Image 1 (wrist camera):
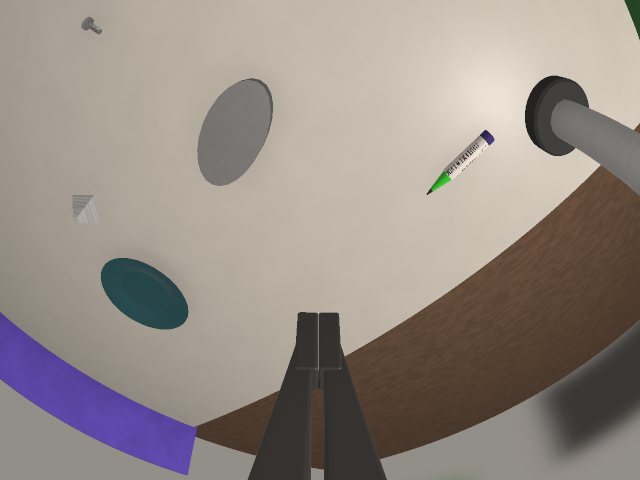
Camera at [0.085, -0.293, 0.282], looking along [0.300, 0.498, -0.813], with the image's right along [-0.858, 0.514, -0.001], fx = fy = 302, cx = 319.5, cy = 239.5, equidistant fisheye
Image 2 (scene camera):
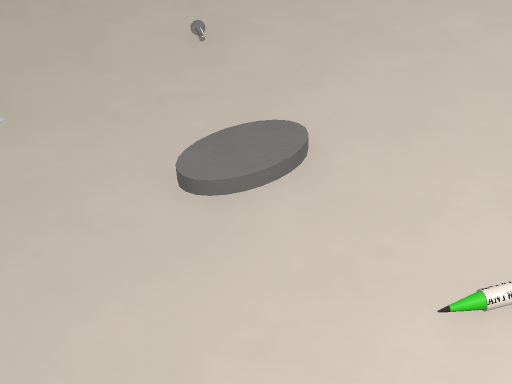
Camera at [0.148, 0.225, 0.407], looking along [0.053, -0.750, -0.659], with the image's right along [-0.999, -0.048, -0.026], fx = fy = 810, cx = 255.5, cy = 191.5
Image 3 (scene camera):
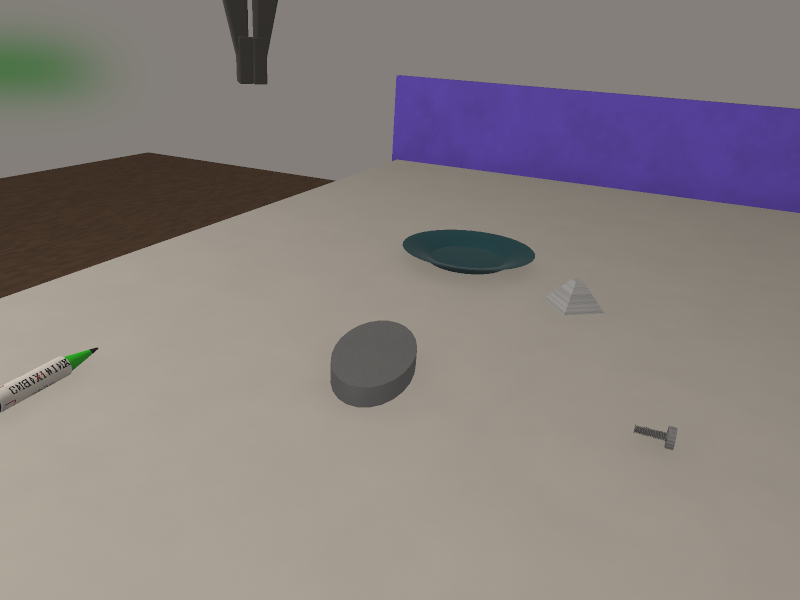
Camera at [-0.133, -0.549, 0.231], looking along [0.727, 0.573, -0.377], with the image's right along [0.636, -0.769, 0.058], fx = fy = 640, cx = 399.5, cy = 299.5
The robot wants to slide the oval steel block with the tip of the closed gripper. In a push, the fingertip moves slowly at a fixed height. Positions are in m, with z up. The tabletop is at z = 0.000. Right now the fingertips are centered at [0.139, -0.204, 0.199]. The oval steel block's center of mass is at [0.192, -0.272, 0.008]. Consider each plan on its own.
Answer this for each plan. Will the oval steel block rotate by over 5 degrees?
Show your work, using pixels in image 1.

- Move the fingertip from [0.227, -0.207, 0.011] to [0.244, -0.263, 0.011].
Center of mass: [233, 133]
Path: [244, 202] to [199, 170]
Looking along the push, its line passes 0.052 m left of the center of mass.
Pushing on the left turns it clockwise.
Answer: Yes.

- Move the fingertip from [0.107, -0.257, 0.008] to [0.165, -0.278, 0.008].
Center of mass: [233, 133]
Path: [319, 98] to [252, 113]
Looking along the push, its line passes 0.015 m right of the center of mass.
Pushing on the right turns it counterclockwise.
Answer: Yes.

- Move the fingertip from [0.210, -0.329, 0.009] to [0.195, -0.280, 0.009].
Center of mass: [233, 133]
Path: [184, 99] to [225, 129]
Looking along the push, its line passes 0.001 m right of the center of mass.
That leaves almost no lever to turn it.
Answer: No.
